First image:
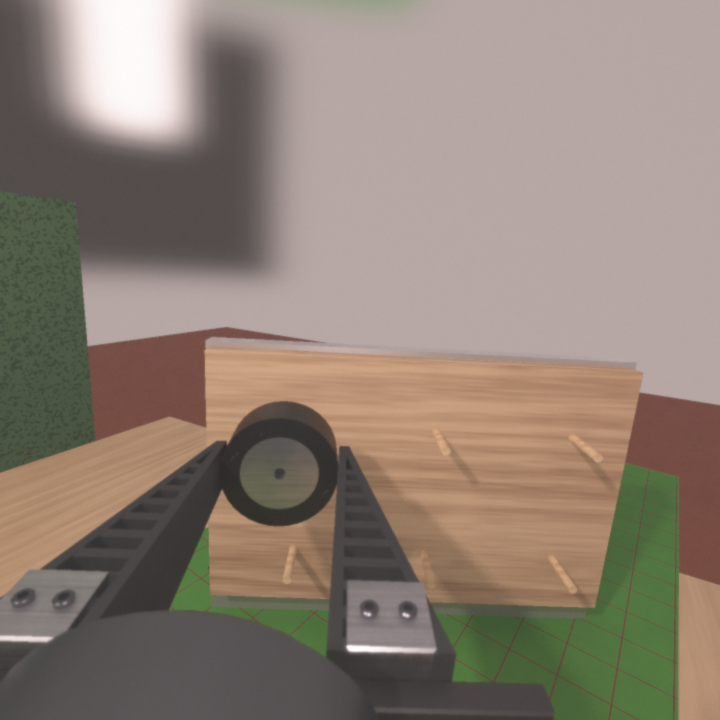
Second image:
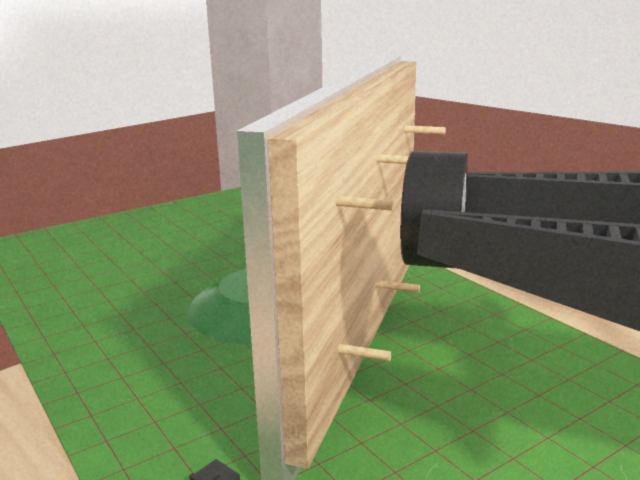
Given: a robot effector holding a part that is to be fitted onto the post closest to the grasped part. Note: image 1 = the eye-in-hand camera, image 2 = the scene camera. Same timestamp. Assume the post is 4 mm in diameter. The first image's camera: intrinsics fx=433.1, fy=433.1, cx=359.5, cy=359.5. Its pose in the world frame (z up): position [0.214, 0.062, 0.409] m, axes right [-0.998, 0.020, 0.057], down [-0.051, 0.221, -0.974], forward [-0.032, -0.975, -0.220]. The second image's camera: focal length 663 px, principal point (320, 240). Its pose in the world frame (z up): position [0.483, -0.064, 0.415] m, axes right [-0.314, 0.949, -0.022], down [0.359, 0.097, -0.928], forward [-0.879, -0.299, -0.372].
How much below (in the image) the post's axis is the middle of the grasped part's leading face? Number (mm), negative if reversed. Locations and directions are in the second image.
0
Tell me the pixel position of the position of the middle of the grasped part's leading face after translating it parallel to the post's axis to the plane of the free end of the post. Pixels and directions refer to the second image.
(392, 206)
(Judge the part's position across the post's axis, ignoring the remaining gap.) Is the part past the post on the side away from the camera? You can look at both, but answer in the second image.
No
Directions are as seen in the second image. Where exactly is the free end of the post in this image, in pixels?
(393, 205)
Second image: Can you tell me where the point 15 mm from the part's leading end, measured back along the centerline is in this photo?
(446, 210)
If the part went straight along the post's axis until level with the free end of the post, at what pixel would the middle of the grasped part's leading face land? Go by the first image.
(286, 444)
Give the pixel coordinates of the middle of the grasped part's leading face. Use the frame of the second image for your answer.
(408, 208)
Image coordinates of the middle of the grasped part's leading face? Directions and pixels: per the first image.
(284, 450)
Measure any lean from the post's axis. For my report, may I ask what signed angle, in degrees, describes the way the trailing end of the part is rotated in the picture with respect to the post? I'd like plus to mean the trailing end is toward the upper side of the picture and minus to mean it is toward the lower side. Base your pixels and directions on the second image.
+2°
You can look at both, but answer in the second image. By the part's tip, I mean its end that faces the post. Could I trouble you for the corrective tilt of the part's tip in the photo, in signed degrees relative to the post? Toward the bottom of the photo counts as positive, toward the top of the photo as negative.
-2°
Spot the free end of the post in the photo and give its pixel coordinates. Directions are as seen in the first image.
(289, 444)
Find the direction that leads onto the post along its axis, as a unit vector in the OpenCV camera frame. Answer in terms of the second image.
[-0.95, -0.10, 0.30]
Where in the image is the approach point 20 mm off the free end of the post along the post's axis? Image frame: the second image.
(443, 209)
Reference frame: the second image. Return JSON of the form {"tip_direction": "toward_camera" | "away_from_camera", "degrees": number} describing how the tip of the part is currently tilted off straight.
{"tip_direction": "toward_camera", "degrees": 3}
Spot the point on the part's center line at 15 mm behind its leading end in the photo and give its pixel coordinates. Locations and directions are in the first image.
(281, 466)
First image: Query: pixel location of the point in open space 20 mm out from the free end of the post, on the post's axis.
(282, 465)
